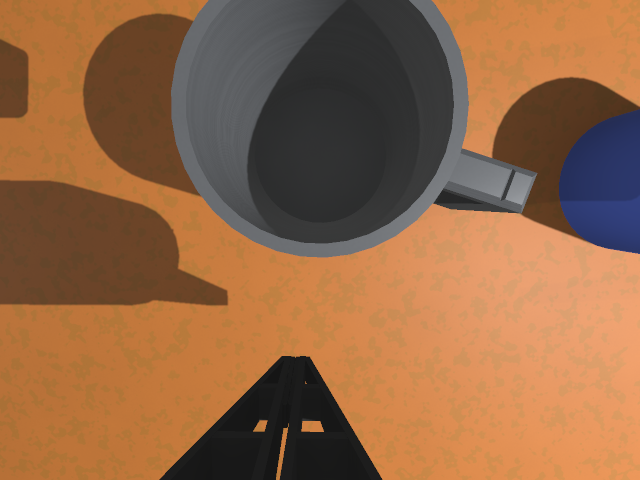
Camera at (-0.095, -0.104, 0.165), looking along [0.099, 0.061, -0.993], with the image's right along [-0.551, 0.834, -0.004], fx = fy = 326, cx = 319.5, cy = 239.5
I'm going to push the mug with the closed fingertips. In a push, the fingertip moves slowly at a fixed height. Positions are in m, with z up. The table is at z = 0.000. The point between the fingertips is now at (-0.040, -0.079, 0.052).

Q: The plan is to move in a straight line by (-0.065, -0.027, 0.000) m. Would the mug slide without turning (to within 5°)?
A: Yes.
